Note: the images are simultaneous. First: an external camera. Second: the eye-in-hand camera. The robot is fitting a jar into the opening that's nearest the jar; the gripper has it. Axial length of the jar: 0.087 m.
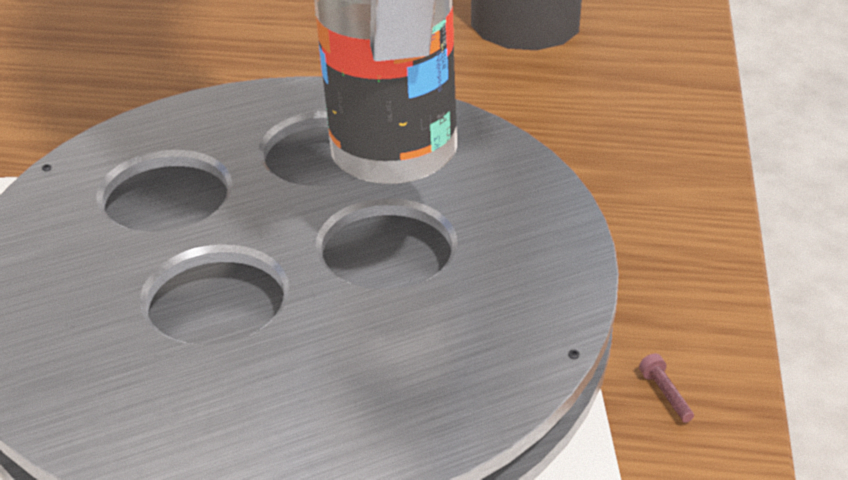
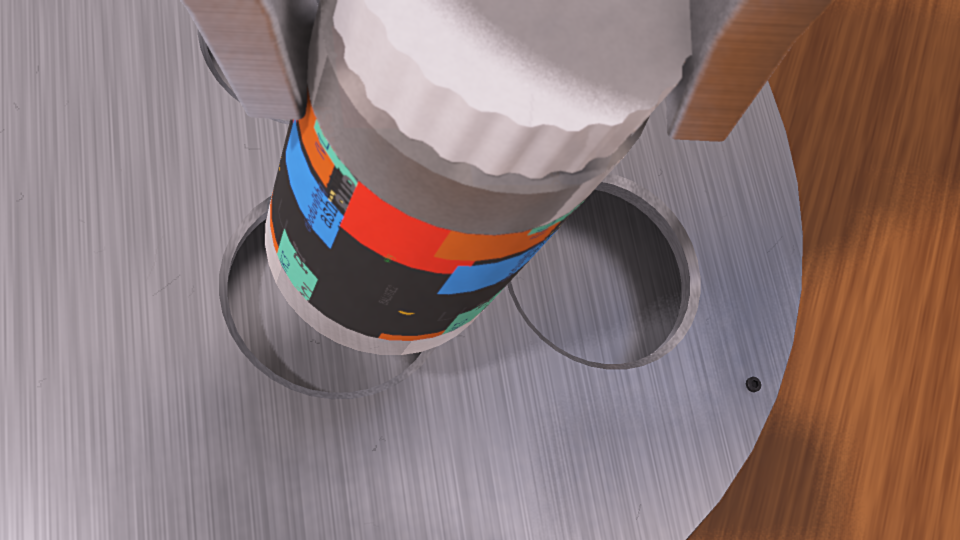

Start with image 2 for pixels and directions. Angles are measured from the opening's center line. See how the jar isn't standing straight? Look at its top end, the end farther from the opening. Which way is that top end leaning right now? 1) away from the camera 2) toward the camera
1
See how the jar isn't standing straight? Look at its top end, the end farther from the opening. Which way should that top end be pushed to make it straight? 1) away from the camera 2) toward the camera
2
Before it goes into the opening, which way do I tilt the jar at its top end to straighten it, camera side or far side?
Camera side
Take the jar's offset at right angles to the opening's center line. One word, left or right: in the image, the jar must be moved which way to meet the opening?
left
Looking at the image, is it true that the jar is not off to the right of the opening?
No
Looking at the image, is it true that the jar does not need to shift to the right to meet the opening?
Yes
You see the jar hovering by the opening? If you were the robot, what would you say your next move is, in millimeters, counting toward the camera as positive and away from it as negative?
-3.3 mm
